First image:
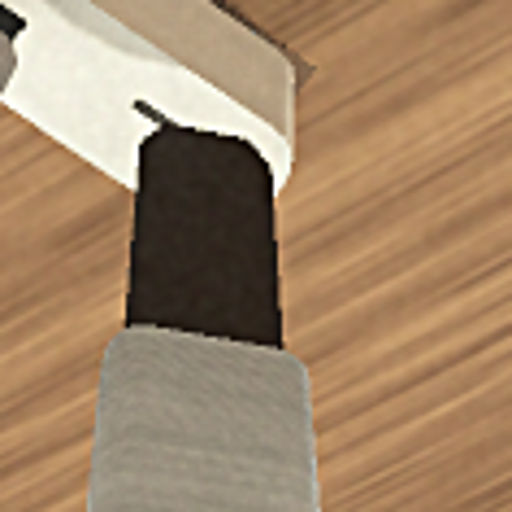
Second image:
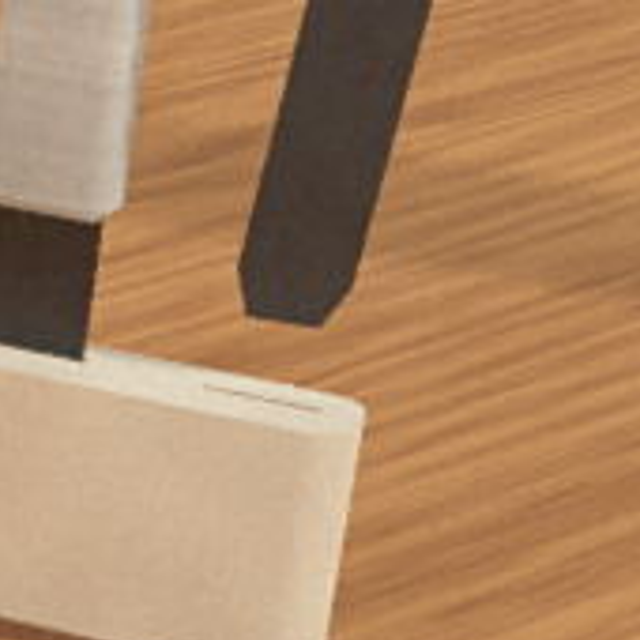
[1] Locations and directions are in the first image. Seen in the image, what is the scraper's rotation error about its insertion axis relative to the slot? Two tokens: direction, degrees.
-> anticlockwise 22

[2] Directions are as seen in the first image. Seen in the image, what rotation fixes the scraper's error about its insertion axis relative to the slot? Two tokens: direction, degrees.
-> clockwise 22

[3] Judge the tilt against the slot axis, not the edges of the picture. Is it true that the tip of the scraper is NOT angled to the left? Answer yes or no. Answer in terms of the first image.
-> no

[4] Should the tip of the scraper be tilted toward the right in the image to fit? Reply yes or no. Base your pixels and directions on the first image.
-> yes

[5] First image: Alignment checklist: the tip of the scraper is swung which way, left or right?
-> left

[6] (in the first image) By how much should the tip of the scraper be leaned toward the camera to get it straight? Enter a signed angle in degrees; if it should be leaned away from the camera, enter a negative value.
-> -7°

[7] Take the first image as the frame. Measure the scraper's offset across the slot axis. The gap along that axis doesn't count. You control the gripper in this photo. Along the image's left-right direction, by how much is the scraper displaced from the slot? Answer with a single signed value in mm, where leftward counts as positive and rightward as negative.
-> -2.5 mm

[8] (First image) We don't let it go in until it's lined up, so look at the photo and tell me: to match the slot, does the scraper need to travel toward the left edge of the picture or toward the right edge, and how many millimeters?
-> Toward the left edge, 2.5 mm

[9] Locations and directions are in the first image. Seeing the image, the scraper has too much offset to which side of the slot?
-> The right

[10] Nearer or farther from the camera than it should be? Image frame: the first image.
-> nearer
